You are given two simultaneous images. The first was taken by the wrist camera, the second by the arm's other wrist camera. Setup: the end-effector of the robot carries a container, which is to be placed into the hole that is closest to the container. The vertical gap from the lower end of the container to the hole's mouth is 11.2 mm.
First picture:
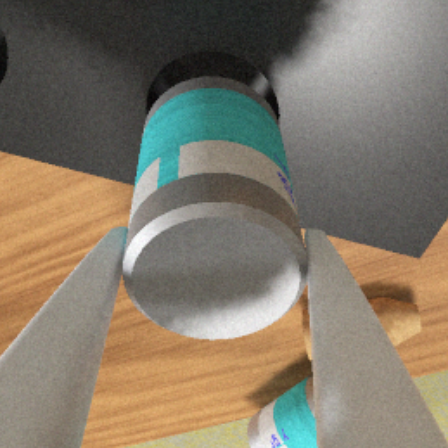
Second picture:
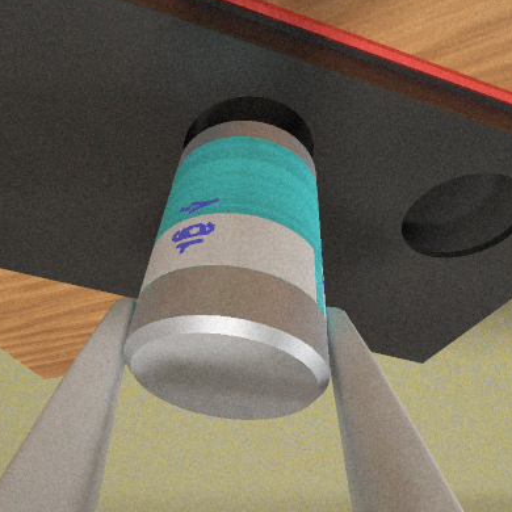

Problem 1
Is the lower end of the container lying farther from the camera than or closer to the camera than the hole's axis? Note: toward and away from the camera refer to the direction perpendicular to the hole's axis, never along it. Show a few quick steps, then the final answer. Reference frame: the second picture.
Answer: The second picture: leading end at (246, 174), hole at (247, 154)
The first picture: leading end at (212, 139), hole at (213, 117)
Let g be the gap along the axis, d the offset away from the second picture's camera, and s the offset to the right in the second picture
s ≈ -0.6 mm
In the second picture it looks 5.7 mm out along the axis: 0.58 g + 0.81 d = 5.7
In the first picture it looks 6.2 mm out along the axis: 0.49 g - 0.84 d + 0.24 s = 6.2
Solving: g = 11.2 mm, d = -1.0 mm
=> closer
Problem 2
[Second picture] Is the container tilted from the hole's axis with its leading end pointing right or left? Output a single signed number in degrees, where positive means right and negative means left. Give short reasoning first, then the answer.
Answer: Leading end at (246, 174)
50 mm back along its center line: (228, 326)
If it were straight, that would be at (250, 324)
The difference has a component of 21.7 px left
At about 4.81 px/mm, that's 21.7 / 4.81 = 4.5 mm
Its back end leans asin(4.5 / 50) = 5° that way, so its leading end points right
=> 5
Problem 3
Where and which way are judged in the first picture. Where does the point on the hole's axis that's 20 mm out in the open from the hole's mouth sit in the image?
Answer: (207, 152)
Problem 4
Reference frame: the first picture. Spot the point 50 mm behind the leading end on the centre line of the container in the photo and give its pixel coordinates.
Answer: (215, 248)
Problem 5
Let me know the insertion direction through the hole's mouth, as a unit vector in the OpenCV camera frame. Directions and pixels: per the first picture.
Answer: [0.00, -0.69, 0.72]
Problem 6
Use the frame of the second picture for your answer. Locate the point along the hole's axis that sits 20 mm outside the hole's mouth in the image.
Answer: (248, 196)
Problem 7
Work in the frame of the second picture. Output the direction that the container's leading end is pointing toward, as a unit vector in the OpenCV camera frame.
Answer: [0.13, -0.68, 0.72]
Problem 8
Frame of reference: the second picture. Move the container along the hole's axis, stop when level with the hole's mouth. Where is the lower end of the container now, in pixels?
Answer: (245, 152)
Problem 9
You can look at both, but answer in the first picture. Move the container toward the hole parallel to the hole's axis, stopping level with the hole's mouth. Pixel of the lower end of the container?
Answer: (215, 120)
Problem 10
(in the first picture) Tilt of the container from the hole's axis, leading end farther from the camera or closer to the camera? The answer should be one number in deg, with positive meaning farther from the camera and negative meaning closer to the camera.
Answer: 3
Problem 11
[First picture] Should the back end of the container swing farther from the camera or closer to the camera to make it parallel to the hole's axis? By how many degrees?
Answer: farther, 3°
